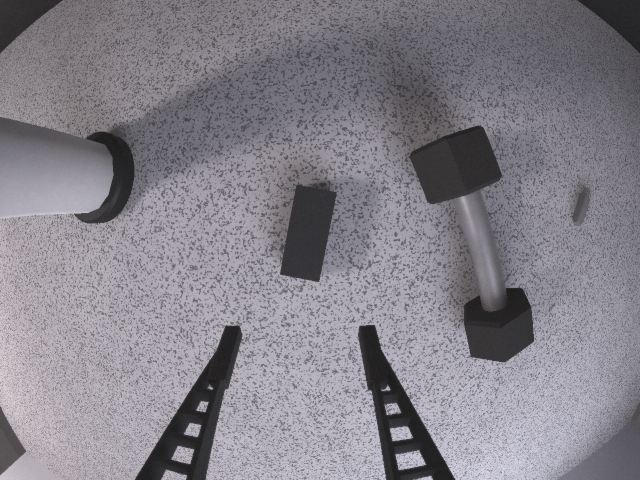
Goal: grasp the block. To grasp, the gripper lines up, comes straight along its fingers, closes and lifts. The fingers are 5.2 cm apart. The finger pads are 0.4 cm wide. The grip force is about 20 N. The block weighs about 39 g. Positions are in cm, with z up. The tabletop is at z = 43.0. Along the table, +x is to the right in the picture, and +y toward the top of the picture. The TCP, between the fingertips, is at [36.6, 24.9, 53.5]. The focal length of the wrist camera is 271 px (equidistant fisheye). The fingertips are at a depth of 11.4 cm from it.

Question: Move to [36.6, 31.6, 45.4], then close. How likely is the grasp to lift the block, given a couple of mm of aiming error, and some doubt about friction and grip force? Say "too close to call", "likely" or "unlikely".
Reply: too close to call

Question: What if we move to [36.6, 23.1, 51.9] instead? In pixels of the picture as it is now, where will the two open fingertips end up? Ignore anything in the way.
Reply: [252, 350] and [352, 349]

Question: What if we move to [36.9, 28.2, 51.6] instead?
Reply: [254, 252] and [360, 251]

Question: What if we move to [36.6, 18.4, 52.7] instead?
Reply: [259, 424] and [351, 424]

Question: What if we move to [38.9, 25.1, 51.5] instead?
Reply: [296, 313] and [396, 309]
